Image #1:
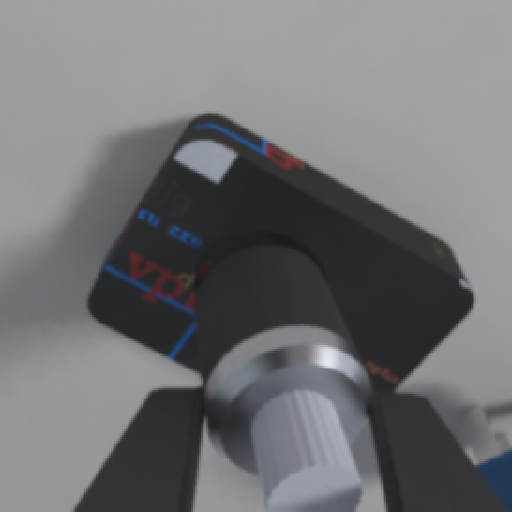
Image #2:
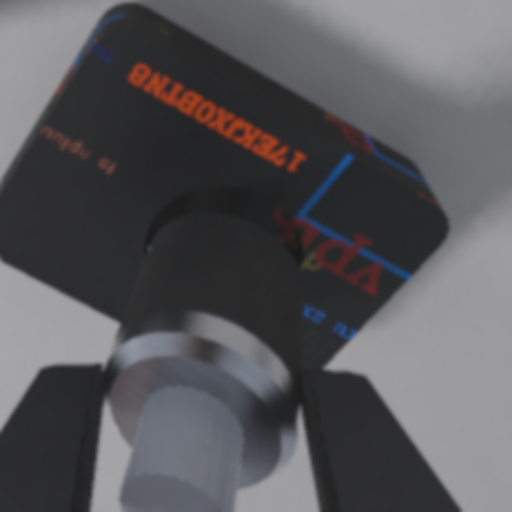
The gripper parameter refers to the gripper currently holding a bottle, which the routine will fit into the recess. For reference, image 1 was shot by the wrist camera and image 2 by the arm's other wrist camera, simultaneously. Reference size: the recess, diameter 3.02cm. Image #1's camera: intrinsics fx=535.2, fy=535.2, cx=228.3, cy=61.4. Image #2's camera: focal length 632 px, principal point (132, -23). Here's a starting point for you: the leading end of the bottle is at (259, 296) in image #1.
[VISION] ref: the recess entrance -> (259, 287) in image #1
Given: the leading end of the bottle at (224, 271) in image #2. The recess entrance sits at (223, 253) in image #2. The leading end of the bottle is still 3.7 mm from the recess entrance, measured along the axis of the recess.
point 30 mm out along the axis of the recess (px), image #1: (256, 411)
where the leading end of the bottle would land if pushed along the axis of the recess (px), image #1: (259, 284)
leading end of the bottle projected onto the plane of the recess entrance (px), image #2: (223, 257)
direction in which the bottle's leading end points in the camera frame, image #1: [-0.14, -0.30, 0.94]
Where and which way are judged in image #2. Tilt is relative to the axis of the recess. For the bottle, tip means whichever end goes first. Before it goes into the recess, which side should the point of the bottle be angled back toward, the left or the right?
It should be angled back toward the left.
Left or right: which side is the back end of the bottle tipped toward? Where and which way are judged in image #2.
Left
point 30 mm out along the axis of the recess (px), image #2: (235, 403)
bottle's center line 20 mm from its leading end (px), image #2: (204, 365)
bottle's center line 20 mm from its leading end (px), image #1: (280, 374)
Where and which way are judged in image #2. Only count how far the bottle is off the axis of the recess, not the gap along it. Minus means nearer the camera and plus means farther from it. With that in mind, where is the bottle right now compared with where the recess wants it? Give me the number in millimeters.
+0.9 mm
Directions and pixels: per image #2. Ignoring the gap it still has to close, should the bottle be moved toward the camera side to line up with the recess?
Yes
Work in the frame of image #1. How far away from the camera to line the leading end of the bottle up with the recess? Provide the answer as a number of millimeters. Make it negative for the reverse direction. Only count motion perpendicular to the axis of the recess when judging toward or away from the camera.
0.9
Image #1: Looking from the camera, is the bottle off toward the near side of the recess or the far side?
Near side
